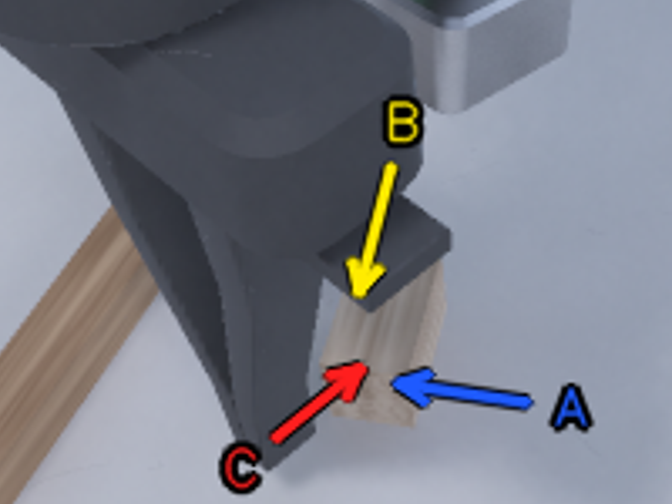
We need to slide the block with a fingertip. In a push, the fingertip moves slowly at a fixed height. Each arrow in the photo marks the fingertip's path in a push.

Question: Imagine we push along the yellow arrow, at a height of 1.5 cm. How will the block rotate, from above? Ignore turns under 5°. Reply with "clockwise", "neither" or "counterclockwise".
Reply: counterclockwise

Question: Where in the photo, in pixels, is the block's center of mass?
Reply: [386, 334]

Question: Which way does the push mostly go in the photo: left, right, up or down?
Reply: down

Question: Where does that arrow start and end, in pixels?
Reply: From [391, 167] to [359, 291]
